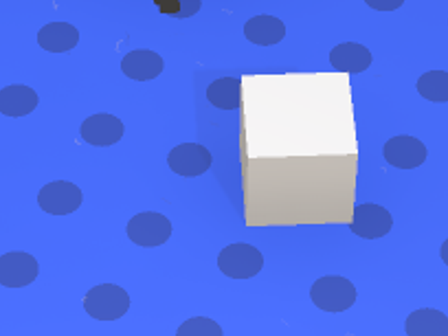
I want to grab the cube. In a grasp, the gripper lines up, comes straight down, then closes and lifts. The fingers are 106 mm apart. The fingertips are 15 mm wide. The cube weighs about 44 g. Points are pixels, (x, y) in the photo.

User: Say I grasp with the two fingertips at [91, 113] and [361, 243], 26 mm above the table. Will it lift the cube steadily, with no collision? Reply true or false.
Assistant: false
